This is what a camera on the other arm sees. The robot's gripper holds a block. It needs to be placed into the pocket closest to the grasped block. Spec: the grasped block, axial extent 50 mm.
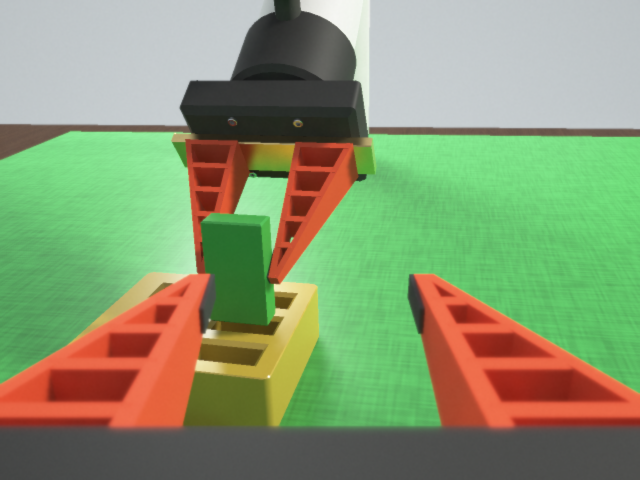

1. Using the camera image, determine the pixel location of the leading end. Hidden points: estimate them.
(243, 317)
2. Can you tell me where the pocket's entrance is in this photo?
(244, 322)
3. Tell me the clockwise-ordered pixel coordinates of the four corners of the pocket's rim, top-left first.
(220, 313), (279, 318), (270, 333), (209, 327)
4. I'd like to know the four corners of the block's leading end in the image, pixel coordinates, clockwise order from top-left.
(221, 310), (273, 315), (266, 325), (212, 320)
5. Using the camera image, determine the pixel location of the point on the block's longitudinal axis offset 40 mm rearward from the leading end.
(236, 239)
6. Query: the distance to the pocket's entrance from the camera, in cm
31.2 cm
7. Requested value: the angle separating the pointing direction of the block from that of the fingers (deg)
55°
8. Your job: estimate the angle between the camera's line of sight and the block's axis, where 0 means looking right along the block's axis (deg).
62°
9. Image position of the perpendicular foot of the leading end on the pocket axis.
(244, 316)
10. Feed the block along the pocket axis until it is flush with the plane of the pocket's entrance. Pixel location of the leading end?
(243, 323)
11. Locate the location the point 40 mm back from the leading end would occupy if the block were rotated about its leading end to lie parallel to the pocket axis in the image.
(236, 239)
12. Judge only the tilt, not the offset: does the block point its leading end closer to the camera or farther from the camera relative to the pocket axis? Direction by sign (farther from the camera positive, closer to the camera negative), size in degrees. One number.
0
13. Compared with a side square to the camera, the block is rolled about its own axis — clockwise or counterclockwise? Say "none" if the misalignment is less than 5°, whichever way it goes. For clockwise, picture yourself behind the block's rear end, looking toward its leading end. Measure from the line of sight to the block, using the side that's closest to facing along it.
Clockwise
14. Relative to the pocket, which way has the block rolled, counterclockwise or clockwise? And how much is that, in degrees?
Clockwise, 1°
